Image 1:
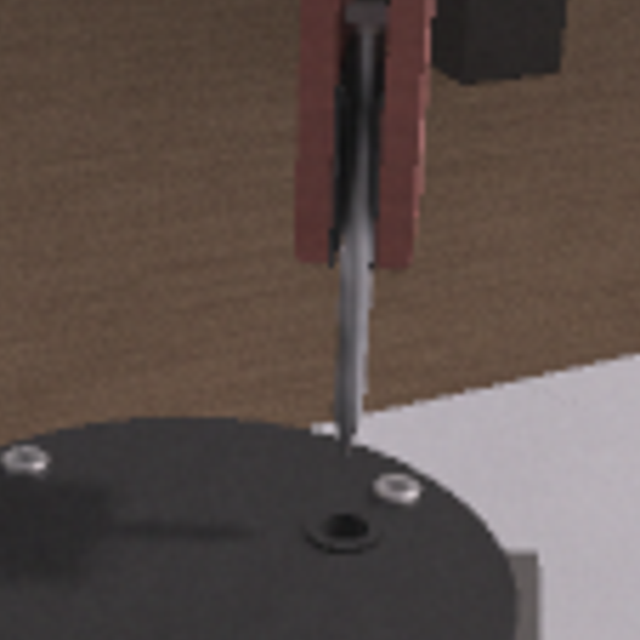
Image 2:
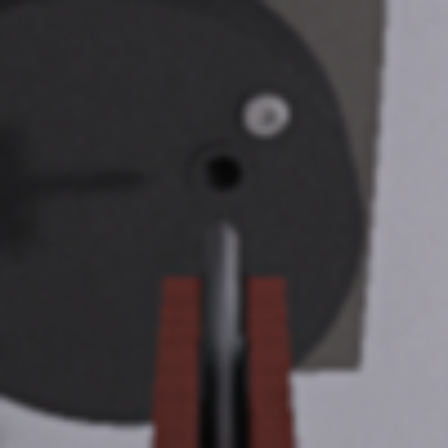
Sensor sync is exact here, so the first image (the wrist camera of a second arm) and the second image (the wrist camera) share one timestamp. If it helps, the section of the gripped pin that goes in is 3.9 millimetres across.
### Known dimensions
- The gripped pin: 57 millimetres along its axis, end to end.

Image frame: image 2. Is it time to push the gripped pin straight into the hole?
Yes. It's lined up and straight, so slide it straight in.
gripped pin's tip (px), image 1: [344, 453]
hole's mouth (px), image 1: [344, 527]
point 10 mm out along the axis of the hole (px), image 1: [347, 461]
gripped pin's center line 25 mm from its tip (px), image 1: [355, 274]
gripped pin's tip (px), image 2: [220, 215]
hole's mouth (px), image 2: [222, 173]
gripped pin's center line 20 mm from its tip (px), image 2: [221, 294]
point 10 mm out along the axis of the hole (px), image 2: [222, 206]
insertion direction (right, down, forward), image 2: [0.00, -0.37, 0.93]
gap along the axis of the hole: 12 mm
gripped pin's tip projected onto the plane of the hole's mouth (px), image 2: [220, 177]
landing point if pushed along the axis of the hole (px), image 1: [341, 530]
